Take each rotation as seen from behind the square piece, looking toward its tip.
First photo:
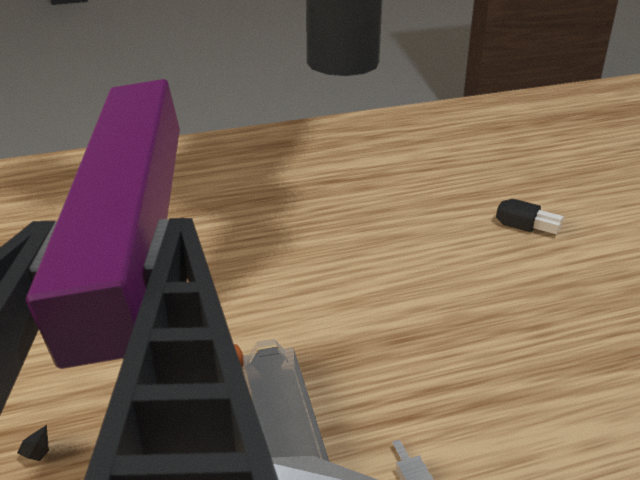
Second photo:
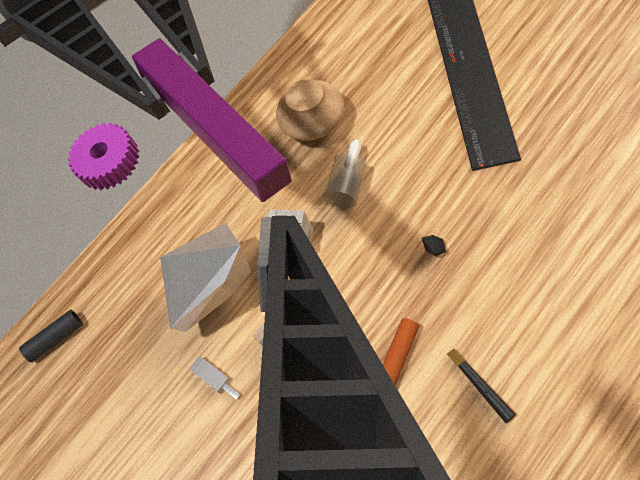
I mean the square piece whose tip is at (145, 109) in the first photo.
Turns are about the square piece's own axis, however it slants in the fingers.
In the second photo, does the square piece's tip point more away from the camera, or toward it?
Toward

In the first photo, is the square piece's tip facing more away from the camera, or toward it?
Away

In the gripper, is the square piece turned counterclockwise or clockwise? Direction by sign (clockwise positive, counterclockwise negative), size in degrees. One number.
-7
